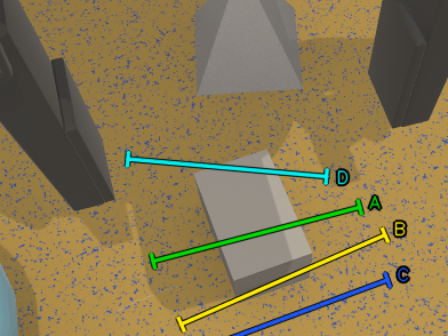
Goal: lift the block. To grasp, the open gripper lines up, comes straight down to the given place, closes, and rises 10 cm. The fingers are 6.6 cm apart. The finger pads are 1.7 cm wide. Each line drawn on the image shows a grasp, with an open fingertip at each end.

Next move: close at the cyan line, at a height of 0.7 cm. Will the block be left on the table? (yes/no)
yes
